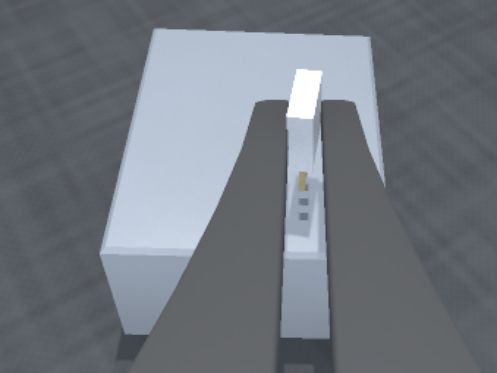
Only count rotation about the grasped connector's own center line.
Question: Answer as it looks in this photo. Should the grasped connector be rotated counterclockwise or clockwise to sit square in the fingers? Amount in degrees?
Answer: 8° counterclockwise
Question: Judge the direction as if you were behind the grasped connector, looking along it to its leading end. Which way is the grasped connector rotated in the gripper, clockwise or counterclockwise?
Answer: clockwise
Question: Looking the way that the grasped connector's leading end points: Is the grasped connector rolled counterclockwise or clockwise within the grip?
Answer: clockwise
